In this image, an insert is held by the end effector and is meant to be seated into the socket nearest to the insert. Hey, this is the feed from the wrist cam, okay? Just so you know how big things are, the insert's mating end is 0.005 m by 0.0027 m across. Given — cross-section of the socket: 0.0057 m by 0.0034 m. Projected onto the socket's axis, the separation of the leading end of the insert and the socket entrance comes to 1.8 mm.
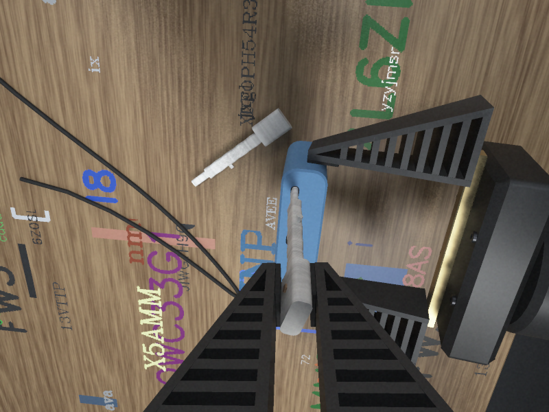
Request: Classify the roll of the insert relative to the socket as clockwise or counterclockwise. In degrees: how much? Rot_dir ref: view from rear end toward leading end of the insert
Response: clockwise, 14.2°

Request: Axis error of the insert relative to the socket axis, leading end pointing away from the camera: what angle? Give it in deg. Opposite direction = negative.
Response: -6.1

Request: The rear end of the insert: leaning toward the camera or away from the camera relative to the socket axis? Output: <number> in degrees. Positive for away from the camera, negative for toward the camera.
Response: 6.1

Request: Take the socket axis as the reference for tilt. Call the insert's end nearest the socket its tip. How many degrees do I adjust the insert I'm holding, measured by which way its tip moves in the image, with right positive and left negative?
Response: 4.0°

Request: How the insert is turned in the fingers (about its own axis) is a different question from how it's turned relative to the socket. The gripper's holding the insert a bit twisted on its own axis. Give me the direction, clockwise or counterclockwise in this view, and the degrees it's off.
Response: Clockwise, 19.9°

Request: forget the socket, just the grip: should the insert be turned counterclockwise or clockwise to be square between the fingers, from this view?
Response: counterclockwise

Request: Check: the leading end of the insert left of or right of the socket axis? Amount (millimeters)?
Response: left, 0.3 mm

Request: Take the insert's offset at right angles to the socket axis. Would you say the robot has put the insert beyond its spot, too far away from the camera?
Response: No

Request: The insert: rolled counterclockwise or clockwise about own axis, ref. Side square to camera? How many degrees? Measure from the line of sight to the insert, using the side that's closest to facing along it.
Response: clockwise, 20.0°
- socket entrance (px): (294, 192)
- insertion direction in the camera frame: [0.09, -0.45, 0.89]
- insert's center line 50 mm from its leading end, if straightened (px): (286, 249)
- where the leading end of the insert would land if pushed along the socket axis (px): (294, 189)
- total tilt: 7.3°
